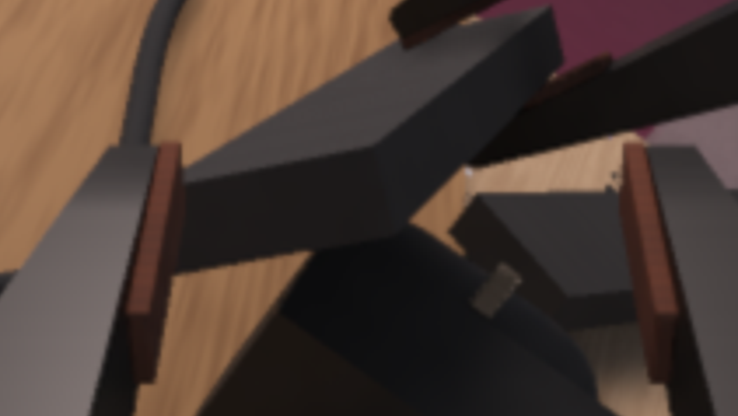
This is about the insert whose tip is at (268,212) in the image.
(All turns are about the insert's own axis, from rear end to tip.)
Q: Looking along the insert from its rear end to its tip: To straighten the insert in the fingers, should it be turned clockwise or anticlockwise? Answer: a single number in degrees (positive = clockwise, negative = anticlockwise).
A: 15
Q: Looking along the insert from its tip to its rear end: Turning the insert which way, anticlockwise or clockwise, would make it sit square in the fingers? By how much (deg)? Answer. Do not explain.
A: anticlockwise, 15°
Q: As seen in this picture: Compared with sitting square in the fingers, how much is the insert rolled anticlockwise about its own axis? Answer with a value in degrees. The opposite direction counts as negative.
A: -15
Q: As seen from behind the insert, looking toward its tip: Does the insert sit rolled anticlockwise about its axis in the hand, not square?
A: yes
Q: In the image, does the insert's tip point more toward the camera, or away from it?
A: toward
